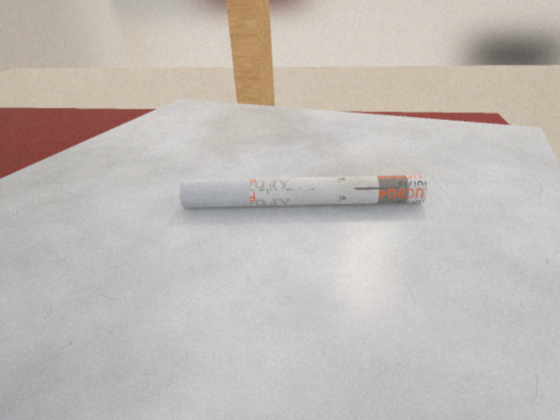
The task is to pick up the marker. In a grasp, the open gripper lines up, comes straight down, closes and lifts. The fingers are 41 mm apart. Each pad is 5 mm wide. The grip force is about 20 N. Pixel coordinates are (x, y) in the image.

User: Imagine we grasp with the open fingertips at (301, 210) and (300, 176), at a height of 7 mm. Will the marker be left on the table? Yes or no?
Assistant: No
